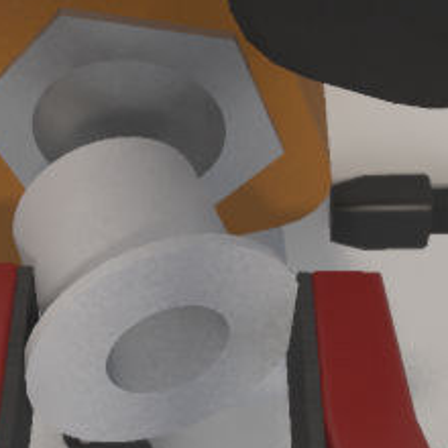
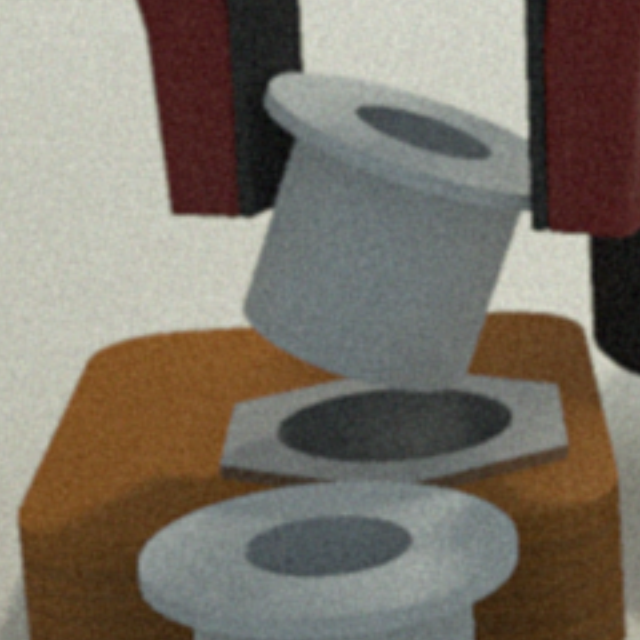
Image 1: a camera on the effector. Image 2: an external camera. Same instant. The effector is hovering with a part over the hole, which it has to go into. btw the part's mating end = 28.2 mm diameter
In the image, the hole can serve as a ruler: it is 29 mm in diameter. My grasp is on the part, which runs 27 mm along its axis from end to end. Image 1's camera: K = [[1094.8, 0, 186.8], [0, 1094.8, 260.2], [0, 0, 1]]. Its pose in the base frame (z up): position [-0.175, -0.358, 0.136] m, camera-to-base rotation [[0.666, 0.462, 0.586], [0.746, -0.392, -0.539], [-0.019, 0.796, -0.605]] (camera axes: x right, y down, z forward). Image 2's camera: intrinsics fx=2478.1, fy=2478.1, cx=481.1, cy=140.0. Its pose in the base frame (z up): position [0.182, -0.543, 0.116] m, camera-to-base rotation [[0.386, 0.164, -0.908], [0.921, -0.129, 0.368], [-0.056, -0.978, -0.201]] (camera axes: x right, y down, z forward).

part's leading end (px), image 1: (107, 213)
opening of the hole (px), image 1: (129, 132)
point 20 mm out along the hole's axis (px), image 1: (121, 237)
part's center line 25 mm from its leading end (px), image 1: (163, 339)
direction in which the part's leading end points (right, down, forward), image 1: [-0.34, -0.69, 0.64]
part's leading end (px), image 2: (354, 339)
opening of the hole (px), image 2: (395, 423)
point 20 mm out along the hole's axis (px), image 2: (384, 265)
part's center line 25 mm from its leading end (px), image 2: (418, 148)
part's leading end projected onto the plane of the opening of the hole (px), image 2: (360, 433)
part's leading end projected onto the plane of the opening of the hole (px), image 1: (112, 153)
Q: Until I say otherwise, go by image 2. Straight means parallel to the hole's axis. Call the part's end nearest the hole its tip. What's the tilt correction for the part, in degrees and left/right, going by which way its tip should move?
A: 21° right
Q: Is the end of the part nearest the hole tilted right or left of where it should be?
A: left
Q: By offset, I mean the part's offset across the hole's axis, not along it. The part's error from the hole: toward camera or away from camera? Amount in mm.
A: Toward camera, 3 mm.
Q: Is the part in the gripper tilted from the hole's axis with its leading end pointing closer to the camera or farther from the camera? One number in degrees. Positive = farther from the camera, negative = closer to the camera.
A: 3
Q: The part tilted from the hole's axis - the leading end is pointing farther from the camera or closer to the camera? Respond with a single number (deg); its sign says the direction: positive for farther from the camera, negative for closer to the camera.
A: 3
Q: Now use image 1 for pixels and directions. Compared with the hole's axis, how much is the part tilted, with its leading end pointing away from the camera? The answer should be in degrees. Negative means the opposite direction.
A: 8
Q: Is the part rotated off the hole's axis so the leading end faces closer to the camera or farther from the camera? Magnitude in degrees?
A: farther, 8 deg
